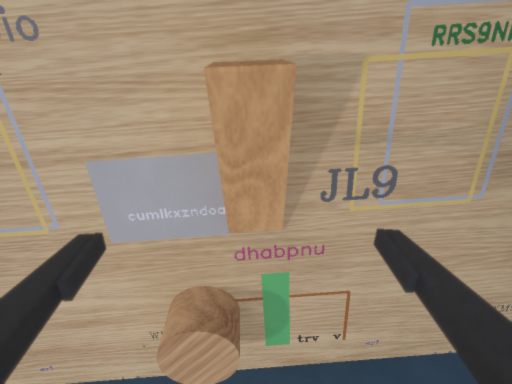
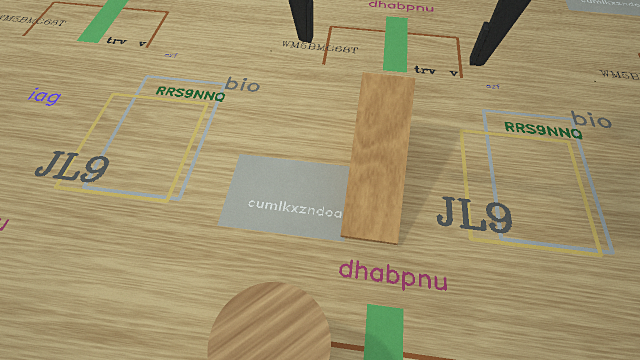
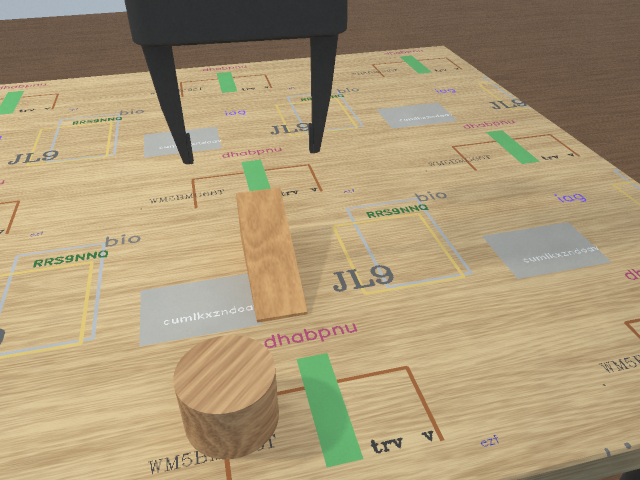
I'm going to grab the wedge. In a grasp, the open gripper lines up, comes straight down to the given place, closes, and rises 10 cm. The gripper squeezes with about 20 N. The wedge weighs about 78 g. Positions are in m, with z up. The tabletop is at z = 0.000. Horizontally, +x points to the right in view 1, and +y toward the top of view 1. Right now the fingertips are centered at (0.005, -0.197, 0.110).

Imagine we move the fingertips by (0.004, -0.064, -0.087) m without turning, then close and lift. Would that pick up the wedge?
No
